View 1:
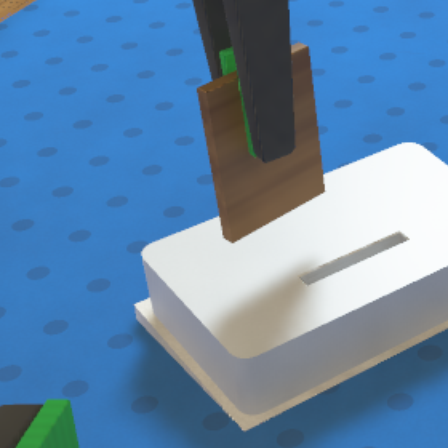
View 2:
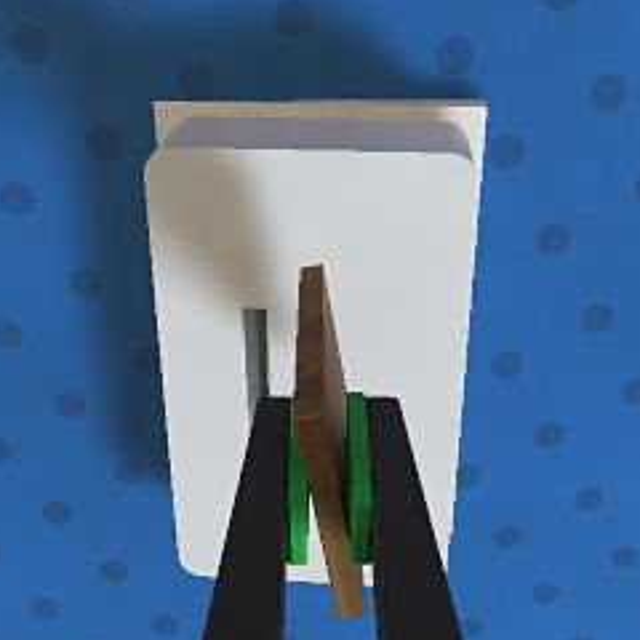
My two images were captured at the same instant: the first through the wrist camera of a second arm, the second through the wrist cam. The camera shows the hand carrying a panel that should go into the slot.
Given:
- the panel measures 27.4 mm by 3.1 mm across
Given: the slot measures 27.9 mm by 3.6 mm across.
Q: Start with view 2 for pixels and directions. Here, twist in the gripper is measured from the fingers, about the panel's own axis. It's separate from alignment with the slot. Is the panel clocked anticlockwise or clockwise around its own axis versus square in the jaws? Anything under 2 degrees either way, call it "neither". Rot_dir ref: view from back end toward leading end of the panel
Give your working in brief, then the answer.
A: Across its leading end, its midline runs from [317, 354] to [339, 351]
Square in the fingers, that would run from [317, 352] to [339, 352]
So it's rolled about 10° anticlockwise
Answer: Anticlockwise
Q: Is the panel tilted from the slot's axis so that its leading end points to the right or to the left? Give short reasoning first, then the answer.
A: Leading end at [328, 352]
30 mm back along its center line: [330, 483]
If it were straight, that would be at [311, 482]
The difference has a component of 19.1 px to the right
At about 8.89 px/mm, that's 19.1 / 8.89 = 2.1 mm
Its back end leans asin(2.1 / 30) = 4° that way, so its leading end points to the left
Answer: Left
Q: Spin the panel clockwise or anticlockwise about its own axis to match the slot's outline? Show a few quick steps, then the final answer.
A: Across its leading end, its midline runs from [317, 354] to [339, 351]
Matched to the slot, that would run from [317, 352] to [339, 352]
So it's rolled about 10° anticlockwise
Answer: Clockwise
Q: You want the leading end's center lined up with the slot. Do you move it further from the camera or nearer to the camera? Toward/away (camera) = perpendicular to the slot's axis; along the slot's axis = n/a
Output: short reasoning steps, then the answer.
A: View 2: leading end at [328, 352], slot at [257, 388]
View 1: leading end at [275, 215], slot at [354, 257]
Let g be the gap along the axis, d the offset away from view 2's camera, and s the offset to the right in view 2
s ≈ 9.5 mm
In view 2 it looks -7.3 mm out along the axis: 0.54 g + 0.84 d - 0.05 s = -7.3
In view 1 it looks 10.4 mm out along the axis: 0.78 g + 0.23 d + 0.58 s = 10.4
Solving: g = 10.7 mm, d = -15.0 mm
Answer: Further
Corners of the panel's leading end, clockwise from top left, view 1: [223, 238], [316, 187], [325, 192], [232, 244]
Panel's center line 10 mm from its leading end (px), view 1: [270, 177]
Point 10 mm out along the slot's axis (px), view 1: [353, 223]
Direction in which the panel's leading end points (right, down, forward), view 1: [0.00, 0.79, 0.61]
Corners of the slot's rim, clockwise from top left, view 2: [242, 309], [266, 310], [270, 460], [249, 459]
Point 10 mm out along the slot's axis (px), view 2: [248, 422]
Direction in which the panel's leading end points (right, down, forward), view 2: [0.00, -0.46, 0.89]
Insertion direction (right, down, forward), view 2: [0.07, -0.45, 0.89]
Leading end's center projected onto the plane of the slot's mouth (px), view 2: [333, 318]
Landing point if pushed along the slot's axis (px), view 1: [279, 251]
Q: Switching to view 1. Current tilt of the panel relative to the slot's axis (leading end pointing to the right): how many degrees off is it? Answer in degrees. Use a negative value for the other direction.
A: 2
